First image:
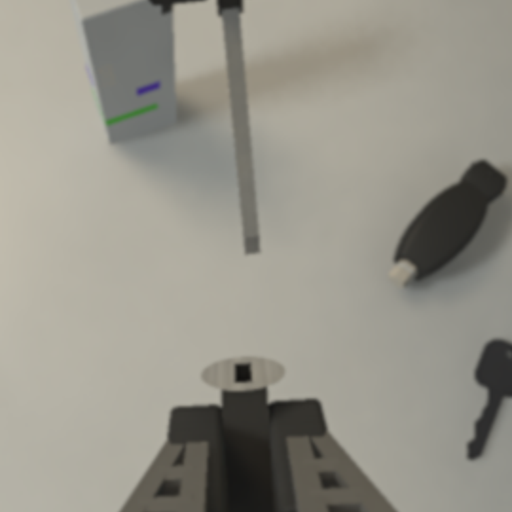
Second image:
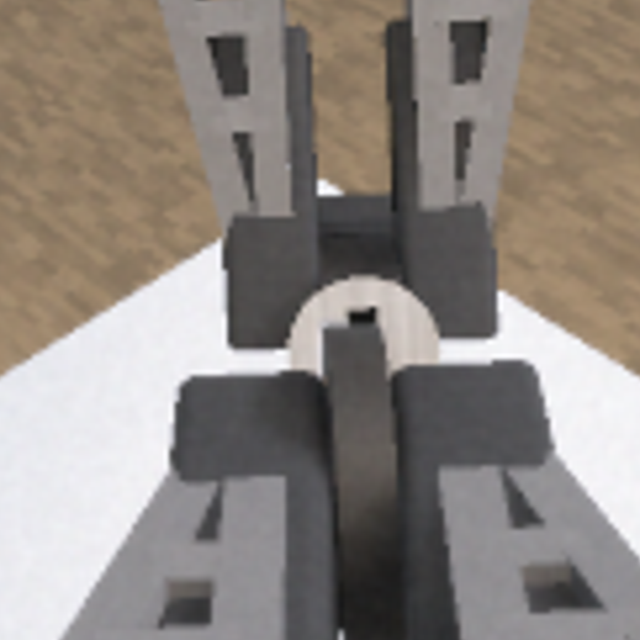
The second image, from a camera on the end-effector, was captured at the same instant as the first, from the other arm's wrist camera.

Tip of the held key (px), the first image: [252, 252]
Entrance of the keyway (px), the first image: [242, 372]
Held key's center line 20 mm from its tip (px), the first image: [238, 102]
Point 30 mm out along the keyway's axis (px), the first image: [230, 177]
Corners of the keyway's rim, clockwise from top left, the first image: [233, 363], [251, 362], [252, 382], [234, 383]
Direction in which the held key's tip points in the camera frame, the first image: [0.12, 0.91, 0.40]
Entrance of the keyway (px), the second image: [364, 352]
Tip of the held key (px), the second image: [334, 359]
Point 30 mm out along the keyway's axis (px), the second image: [369, 430]
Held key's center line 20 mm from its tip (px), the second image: [345, 415]
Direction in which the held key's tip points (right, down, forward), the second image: [0.02, -0.16, 0.99]
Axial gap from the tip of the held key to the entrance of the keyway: 20.0 mm
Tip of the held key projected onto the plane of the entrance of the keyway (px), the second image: [334, 316]
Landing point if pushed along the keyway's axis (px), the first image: [259, 380]
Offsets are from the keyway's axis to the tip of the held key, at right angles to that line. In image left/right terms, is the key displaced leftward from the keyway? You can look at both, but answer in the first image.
No
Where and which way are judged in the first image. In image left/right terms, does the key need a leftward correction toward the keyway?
Yes
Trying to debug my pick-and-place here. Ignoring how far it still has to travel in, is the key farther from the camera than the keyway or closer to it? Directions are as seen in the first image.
Closer
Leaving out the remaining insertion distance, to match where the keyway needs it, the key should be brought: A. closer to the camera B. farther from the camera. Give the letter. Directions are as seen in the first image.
B
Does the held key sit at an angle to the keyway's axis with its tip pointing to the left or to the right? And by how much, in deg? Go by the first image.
2° right
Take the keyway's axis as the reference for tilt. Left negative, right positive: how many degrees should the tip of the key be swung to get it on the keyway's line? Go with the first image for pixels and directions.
-2°
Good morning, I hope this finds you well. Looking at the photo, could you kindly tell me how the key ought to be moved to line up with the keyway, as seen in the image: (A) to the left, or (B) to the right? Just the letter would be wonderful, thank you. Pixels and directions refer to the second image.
B
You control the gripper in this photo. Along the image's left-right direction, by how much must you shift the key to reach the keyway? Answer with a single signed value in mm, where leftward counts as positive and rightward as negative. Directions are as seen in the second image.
-2.6 mm
